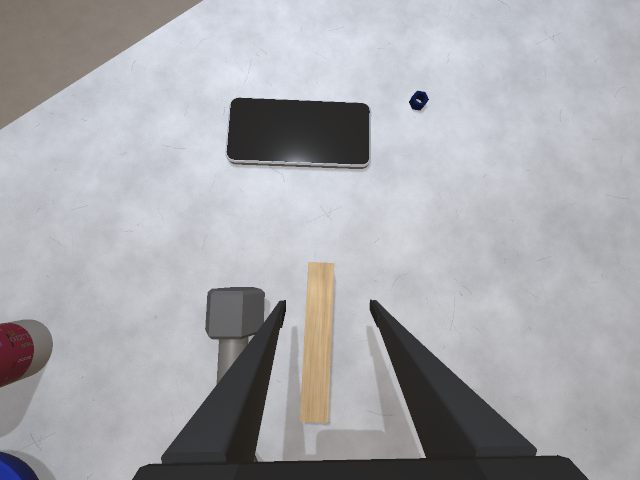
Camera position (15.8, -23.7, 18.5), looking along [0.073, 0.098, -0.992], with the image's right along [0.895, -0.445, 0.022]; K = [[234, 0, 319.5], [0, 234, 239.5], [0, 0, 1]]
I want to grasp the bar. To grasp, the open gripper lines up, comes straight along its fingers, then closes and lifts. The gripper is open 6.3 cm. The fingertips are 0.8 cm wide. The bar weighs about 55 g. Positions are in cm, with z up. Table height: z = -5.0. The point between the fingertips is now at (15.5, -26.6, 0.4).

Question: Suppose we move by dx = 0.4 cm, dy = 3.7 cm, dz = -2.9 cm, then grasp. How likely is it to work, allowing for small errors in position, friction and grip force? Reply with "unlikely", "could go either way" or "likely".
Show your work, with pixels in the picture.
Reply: Open fingertips: (276, 259) and (346, 259)
Their height above the table: 2.5 cm
Way in: clear.
The fingers overlap it by 0.8 cm from their tips.
Width at the pads: 2.2 cm
Once gripped, the pads press on it head-on.
Weight: about 55 g
Center of mass: (317, 333)
The pads can hold that.
Answer: likely
